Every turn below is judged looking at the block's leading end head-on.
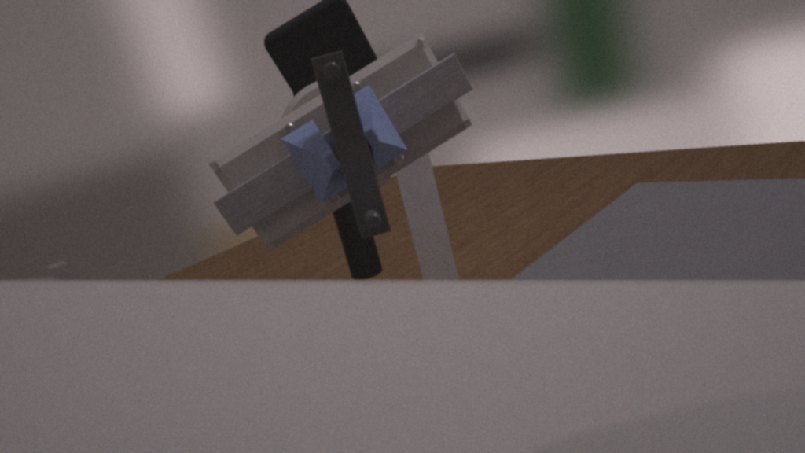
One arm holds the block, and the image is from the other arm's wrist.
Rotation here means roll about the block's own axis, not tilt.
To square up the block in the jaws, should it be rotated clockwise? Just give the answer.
No
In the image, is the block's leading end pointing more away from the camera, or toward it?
Toward
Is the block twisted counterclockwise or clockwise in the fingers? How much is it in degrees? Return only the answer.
Clockwise, 16°
